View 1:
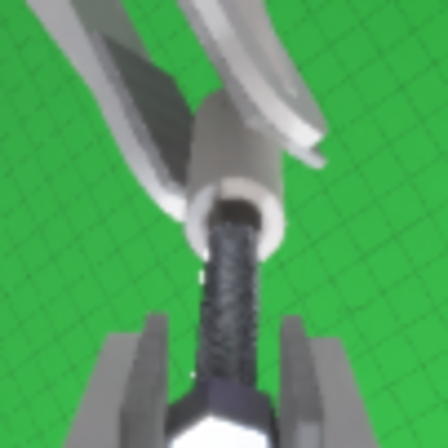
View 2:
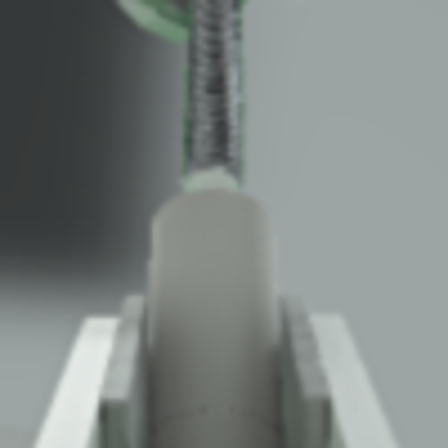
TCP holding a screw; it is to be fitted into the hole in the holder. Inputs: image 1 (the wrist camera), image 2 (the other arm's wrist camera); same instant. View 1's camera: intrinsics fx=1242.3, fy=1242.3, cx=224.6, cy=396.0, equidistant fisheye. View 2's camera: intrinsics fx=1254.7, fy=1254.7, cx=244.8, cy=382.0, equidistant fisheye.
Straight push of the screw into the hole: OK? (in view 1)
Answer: Yes. It's lined up and straight, so slide it straight in.
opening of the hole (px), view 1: (234, 225)
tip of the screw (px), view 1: (233, 244)
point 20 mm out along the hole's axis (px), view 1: (232, 291)
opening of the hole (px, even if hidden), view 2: (212, 227)
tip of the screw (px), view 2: (212, 189)
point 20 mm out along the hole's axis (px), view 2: (211, 115)
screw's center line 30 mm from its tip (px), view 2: (215, 37)
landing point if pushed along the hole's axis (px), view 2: (213, 226)
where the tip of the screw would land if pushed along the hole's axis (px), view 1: (233, 224)

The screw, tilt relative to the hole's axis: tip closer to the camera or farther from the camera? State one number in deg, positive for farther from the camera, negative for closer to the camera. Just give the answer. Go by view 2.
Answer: 0.0
